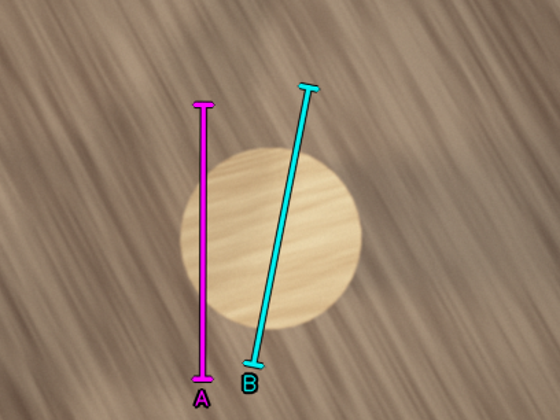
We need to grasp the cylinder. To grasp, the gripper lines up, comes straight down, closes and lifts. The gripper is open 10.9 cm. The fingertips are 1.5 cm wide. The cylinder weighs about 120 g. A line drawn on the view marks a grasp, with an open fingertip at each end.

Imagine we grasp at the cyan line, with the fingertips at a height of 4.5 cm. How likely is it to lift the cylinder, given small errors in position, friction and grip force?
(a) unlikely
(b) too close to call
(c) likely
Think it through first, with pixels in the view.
Open fingertips: (253, 364) and (308, 87)
Way in: clear.
The fingers overlap it by 2.8 cm from their tips.
Width at the pads: 5.9 cm
Once gripped, the pads press on it head-on.
Weight: about 120 g
Center of mass: (279, 233), 0.1 cm horizontally from the middle of where it's gripped
The pads can hold that.
Answer: c
